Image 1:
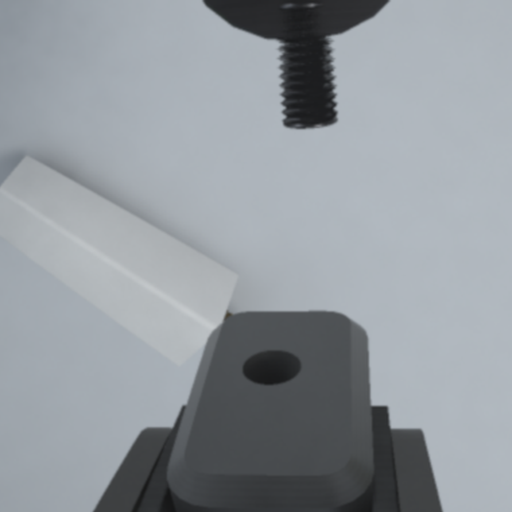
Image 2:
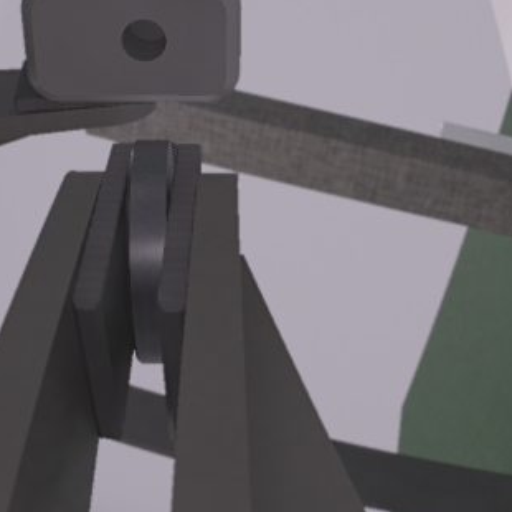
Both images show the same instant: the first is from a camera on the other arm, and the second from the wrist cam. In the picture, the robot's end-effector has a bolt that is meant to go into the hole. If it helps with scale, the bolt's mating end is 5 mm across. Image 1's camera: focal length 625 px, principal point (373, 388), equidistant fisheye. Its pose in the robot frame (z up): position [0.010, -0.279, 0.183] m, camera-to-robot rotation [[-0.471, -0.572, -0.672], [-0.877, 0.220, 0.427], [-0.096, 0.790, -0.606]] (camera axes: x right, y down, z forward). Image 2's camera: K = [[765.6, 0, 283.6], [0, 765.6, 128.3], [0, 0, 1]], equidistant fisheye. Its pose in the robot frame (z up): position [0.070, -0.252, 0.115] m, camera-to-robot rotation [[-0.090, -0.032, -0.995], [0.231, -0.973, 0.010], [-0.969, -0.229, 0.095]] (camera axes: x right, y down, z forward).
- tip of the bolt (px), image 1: (310, 123)
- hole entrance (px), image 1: (271, 366)
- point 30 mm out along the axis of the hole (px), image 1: (252, 53)
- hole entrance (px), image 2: (143, 40)
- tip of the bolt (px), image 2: (162, 159)
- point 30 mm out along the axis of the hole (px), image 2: (111, 159)
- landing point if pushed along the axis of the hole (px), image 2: (176, 70)
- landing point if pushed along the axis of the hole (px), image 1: (315, 343)

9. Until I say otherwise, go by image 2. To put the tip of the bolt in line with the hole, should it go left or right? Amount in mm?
left, 5.0 mm

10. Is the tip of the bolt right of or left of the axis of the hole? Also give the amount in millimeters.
right, 5.0 mm

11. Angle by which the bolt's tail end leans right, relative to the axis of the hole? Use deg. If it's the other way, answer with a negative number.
+1

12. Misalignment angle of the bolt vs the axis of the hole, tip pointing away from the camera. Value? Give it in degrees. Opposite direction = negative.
+4

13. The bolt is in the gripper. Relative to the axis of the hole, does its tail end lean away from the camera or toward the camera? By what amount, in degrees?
toward, 4°

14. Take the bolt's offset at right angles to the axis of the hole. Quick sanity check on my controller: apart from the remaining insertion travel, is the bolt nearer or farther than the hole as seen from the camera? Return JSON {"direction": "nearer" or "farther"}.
{"direction": "farther"}

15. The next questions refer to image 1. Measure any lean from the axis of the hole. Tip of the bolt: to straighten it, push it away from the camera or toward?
Away

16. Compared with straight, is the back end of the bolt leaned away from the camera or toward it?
Away from the camera

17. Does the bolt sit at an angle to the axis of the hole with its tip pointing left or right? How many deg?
right, 3°
